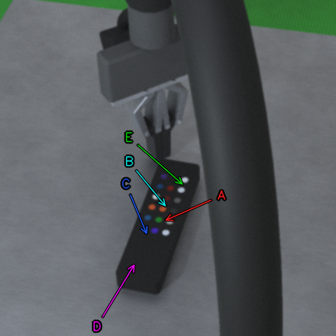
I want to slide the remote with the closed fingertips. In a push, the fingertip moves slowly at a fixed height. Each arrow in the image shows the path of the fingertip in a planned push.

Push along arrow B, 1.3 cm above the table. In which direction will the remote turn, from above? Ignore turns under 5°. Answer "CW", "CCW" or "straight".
CW
